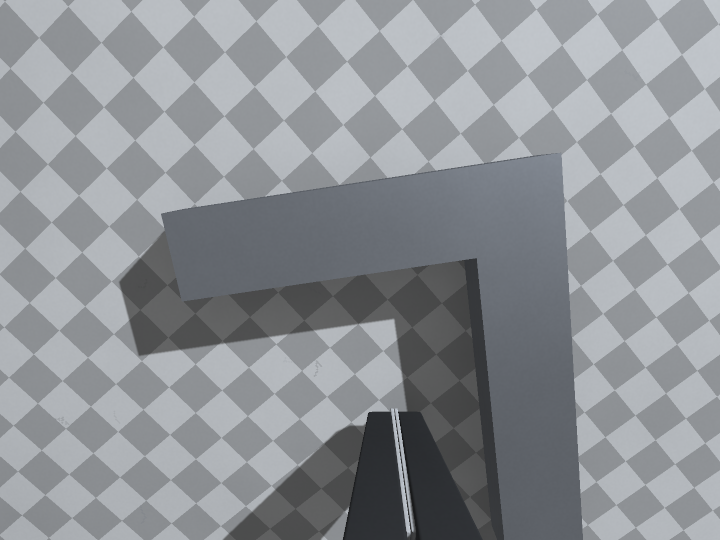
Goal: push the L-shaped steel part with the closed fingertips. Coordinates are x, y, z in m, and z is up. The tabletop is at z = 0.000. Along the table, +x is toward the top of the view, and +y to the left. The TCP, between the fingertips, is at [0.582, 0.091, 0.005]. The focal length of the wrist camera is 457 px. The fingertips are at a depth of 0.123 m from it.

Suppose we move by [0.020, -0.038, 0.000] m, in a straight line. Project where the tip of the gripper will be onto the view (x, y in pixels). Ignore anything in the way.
[539, 353]

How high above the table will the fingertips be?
0.005 m

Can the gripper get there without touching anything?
No.

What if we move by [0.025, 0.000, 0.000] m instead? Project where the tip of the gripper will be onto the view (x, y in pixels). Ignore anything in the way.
[395, 336]

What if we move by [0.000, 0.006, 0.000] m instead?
[372, 424]

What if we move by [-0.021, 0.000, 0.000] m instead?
[392, 494]
